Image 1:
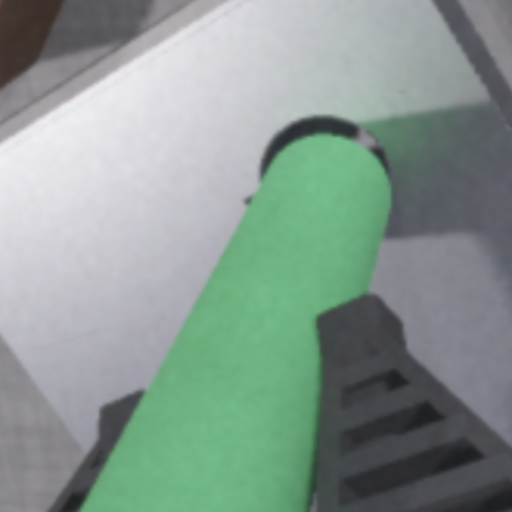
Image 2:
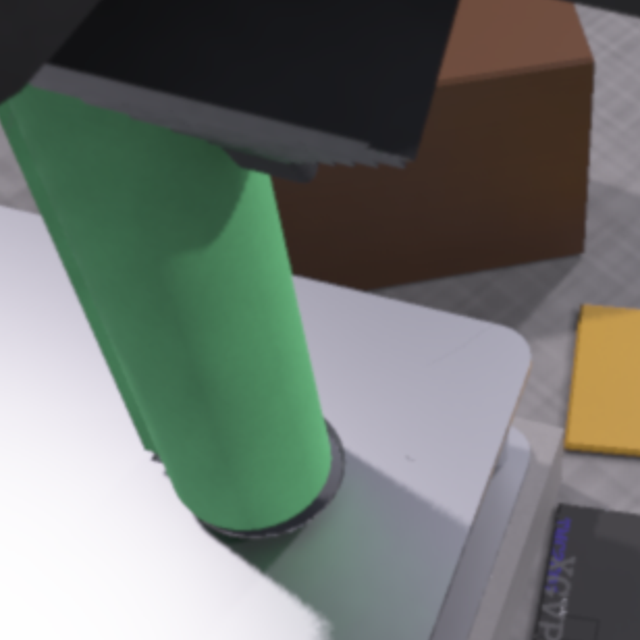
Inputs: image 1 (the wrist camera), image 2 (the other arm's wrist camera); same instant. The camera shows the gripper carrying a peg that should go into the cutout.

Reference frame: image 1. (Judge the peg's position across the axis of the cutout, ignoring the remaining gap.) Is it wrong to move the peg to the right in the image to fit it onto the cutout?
Yes
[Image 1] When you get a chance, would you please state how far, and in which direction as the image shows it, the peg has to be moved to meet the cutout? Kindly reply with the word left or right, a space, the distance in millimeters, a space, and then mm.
left 1 mm
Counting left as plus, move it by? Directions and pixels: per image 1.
1 mm
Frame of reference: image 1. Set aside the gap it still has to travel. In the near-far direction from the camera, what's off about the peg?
It's too far from the camera.
